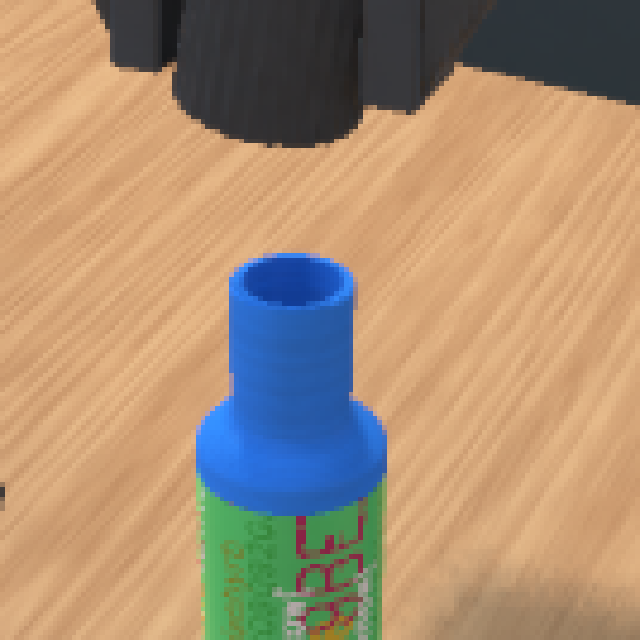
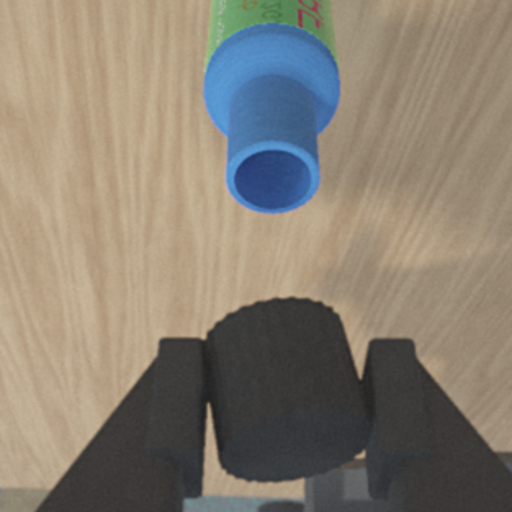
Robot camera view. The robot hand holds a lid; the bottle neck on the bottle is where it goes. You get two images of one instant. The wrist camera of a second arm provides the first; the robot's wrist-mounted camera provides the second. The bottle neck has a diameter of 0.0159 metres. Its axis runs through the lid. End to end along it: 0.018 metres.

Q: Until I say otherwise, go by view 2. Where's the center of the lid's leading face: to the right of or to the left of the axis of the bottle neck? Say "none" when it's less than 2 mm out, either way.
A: none
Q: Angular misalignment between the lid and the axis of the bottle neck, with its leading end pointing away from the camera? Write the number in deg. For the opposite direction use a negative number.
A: -3
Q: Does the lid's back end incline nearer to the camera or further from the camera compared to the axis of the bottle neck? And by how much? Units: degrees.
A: 3 degrees further
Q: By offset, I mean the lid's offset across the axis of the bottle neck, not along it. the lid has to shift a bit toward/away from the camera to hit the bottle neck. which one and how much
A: toward, 8 mm
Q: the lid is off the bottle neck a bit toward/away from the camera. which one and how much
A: away, 8 mm
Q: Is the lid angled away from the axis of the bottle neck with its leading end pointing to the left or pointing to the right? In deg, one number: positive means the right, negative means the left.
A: -10
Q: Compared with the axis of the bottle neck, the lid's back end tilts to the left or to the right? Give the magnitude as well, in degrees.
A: 10 degrees right
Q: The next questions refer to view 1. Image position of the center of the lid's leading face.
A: (267, 99)
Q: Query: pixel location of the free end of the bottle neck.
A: (292, 280)
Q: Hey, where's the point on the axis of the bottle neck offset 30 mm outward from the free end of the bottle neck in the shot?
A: (296, 54)
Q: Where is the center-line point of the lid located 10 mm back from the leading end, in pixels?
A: (282, 20)
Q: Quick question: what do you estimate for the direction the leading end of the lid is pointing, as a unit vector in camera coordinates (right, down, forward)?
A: [-0.24, 0.80, 0.55]
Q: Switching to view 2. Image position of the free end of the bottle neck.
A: (272, 180)
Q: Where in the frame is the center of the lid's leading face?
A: (272, 341)
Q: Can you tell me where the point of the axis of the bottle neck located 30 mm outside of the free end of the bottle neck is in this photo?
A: (274, 321)
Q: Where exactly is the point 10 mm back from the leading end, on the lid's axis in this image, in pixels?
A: (285, 397)
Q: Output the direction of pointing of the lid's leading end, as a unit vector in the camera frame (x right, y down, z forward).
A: [-0.17, -0.80, 0.58]
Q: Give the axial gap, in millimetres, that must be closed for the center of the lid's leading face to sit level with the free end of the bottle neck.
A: 27 mm
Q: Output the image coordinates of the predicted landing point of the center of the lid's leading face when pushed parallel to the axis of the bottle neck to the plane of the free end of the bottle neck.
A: (271, 217)
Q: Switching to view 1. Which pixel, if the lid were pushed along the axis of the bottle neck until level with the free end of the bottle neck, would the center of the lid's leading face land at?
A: (265, 309)
